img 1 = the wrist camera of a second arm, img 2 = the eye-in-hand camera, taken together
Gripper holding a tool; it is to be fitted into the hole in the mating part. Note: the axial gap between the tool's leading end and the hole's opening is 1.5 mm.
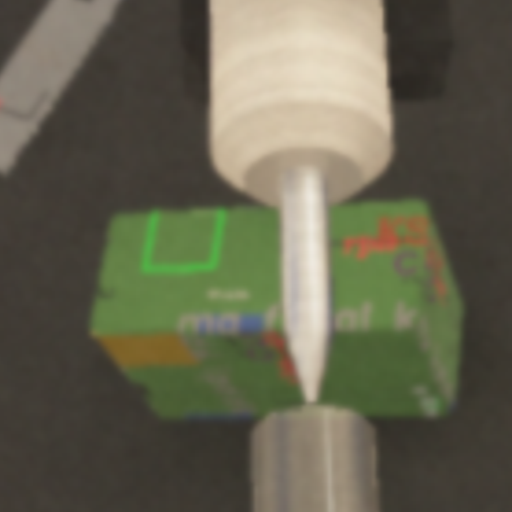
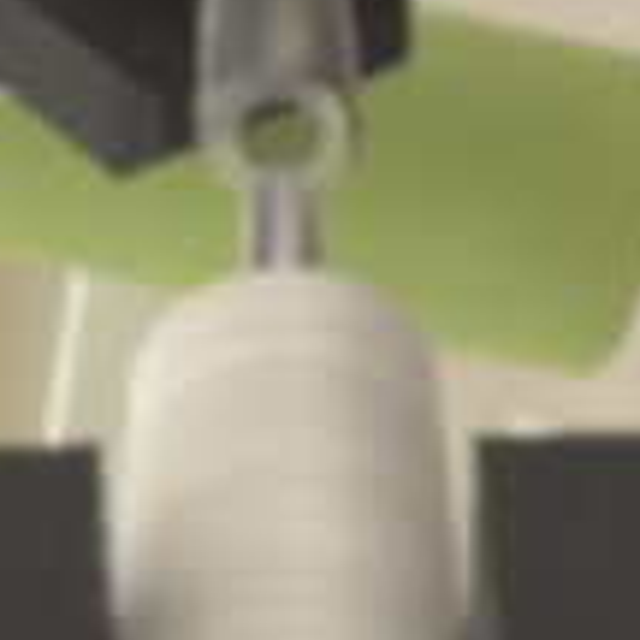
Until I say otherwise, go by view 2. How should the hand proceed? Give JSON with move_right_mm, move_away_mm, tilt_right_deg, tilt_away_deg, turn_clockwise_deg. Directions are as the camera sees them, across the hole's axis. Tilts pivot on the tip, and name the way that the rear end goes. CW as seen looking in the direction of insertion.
{"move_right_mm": 0.0, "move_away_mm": 0.0, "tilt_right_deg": 0, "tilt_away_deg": 0, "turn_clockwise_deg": 0}
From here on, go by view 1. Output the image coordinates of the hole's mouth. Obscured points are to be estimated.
x=312, y=427
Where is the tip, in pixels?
x=311, y=403
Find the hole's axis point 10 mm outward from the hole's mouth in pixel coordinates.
x=307, y=278
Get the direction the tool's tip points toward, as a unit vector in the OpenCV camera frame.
[0.04, 0.90, -0.43]
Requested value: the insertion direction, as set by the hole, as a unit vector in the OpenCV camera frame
[0.04, 0.90, -0.43]
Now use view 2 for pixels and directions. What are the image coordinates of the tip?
x=279, y=154
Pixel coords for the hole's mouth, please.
x=279, y=137
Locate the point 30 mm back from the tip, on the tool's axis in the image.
x=291, y=620
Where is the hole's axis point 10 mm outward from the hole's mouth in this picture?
x=282, y=261
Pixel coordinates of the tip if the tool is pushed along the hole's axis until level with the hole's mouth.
x=279, y=137
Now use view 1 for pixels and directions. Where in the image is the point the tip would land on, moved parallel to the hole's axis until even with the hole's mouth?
x=312, y=427
